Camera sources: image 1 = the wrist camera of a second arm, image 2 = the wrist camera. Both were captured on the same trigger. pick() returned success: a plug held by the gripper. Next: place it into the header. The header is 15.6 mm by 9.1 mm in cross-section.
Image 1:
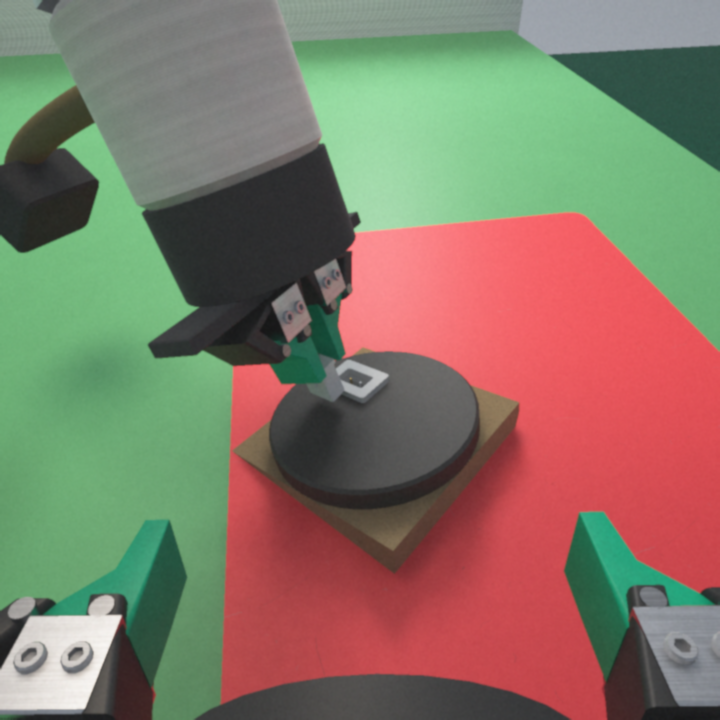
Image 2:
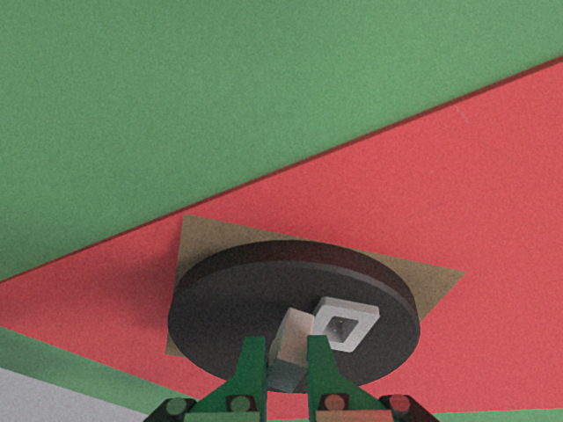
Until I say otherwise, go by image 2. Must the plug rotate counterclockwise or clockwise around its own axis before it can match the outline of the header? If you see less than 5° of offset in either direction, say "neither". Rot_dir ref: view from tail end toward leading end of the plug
neither
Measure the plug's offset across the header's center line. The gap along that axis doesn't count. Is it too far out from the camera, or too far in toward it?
Too far in toward the camera, 7 mm.
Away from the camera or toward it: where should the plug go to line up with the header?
Away from it
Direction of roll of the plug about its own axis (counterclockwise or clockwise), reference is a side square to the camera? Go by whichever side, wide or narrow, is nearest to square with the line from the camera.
clockwise
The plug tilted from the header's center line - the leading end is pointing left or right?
right
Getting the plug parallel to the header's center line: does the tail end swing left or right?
right
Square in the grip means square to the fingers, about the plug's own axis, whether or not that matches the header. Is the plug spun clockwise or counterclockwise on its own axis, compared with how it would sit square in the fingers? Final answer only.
clockwise
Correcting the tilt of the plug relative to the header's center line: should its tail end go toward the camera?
no
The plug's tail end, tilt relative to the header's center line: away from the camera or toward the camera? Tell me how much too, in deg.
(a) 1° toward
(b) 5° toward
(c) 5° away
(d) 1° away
b
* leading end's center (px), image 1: (327, 391)
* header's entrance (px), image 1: (354, 377)
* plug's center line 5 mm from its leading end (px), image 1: (323, 383)
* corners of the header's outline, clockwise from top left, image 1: (336, 378), (348, 367), (374, 377), (361, 388)
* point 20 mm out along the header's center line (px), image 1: (347, 341)
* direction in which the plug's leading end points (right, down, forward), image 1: [0.28, 0.72, 0.63]
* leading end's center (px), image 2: (295, 323)
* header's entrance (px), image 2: (338, 330)
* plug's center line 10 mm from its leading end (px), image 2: (289, 350)
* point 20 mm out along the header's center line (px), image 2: (341, 389)
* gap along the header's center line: 2 mm
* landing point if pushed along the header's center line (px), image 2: (295, 318)
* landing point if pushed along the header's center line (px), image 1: (328, 394)
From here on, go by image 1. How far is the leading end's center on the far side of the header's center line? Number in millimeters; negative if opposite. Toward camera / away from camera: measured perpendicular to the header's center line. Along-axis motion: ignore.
-8
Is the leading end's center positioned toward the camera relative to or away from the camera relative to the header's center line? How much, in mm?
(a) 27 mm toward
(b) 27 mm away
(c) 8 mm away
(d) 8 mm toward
d
